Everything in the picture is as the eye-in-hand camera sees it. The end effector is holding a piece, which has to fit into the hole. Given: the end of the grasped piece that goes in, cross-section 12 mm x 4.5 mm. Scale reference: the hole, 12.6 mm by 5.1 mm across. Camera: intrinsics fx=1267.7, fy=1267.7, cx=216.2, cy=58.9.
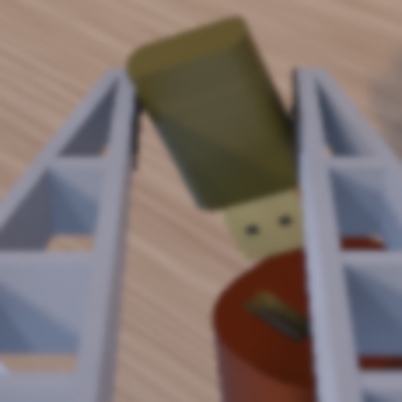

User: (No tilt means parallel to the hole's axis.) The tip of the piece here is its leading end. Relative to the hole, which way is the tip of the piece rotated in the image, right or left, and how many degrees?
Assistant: Right, 18 degrees

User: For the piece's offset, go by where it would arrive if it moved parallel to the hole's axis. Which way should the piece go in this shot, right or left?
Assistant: It should go left.

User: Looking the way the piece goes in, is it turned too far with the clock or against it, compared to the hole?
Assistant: Against it

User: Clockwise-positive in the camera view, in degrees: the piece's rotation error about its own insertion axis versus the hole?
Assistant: -43°

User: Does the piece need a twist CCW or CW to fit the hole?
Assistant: It needs a 43° twist CW.
